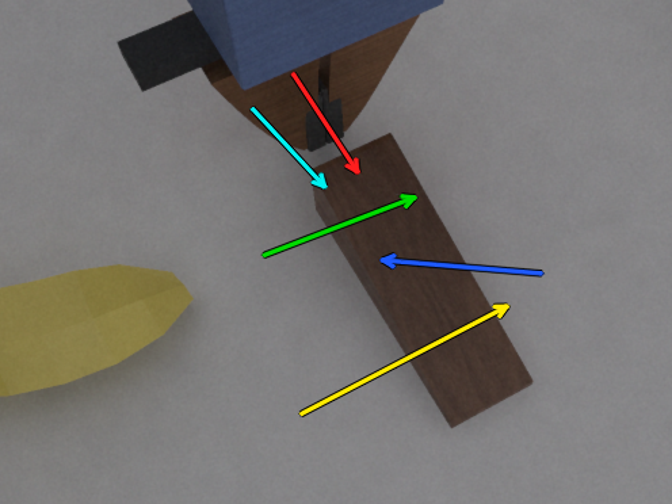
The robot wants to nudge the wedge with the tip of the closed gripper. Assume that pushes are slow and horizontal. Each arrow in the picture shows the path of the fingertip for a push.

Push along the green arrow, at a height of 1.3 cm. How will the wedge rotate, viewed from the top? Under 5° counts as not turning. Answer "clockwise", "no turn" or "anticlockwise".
clockwise
